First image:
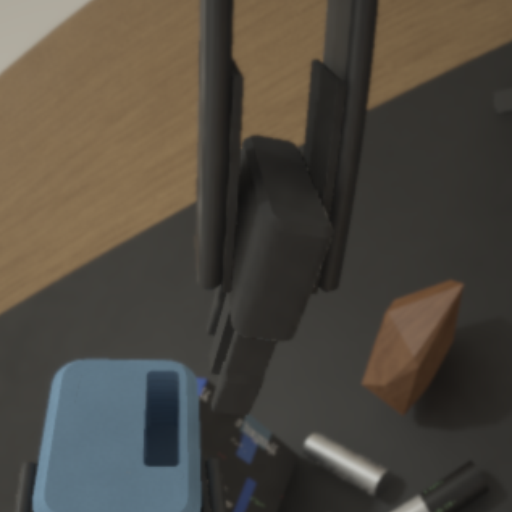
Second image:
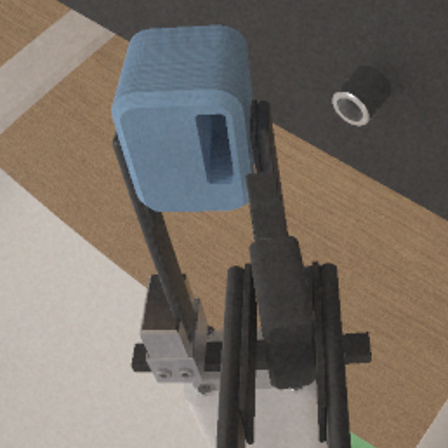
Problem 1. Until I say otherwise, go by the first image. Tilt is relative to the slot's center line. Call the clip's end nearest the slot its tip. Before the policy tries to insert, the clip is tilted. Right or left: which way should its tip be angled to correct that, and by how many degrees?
Right, 8 degrees
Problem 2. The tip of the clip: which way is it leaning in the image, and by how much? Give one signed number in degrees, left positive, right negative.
8°
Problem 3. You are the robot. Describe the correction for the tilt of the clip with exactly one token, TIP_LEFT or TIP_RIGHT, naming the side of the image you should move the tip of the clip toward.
TIP_RIGHT
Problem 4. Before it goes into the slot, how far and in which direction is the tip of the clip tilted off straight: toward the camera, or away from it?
3° toward the camera
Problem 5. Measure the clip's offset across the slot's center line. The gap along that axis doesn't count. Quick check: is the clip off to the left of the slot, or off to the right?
It's off to the right.
